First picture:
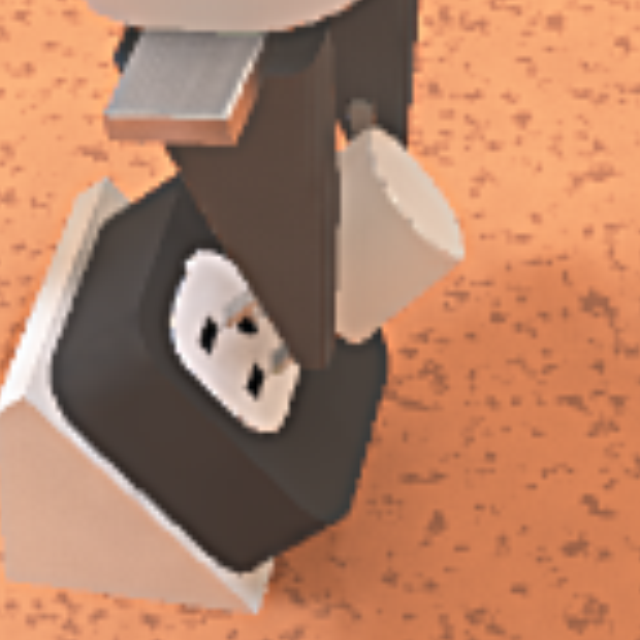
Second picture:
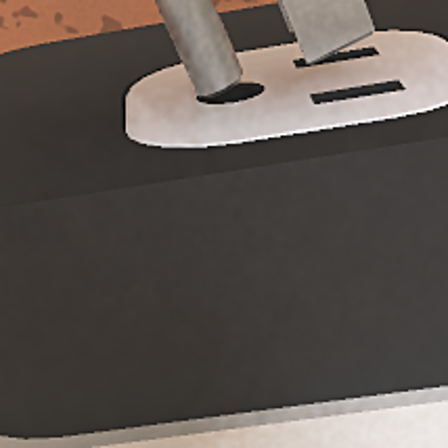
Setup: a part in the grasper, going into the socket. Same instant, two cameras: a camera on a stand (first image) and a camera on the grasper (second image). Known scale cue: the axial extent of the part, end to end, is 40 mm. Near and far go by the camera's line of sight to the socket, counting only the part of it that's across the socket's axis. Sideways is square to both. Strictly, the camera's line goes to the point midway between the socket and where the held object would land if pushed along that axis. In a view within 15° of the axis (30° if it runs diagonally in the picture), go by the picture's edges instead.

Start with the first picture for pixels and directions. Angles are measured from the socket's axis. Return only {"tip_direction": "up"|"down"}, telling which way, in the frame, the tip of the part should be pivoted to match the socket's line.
{"tip_direction": "up"}

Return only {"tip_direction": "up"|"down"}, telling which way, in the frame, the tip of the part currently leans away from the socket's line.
{"tip_direction": "down"}

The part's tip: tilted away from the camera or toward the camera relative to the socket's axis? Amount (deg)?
Toward, 16.5°

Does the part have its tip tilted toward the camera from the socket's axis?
Yes

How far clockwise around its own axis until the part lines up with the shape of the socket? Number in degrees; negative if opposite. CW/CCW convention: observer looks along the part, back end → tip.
0.0

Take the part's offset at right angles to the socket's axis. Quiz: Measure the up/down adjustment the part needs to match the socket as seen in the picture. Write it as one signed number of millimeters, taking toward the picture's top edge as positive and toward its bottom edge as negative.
-1 mm

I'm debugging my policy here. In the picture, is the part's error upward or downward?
Upward

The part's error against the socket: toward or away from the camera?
Away

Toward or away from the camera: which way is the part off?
Away from the camera
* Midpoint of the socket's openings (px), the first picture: (238, 340)
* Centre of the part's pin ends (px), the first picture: (247, 329)
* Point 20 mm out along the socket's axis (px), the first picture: (317, 291)
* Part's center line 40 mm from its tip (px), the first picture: (416, 193)
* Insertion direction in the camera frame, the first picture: [-0.73, 0.40, 0.56]
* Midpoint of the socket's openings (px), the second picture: (291, 82)
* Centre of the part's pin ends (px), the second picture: (279, 59)
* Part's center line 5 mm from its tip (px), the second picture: (258, 9)
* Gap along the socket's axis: 3 mm
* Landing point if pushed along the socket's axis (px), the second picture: (281, 85)
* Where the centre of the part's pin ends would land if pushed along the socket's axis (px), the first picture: (237, 335)

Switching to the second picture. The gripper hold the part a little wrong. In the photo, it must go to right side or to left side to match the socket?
Right side
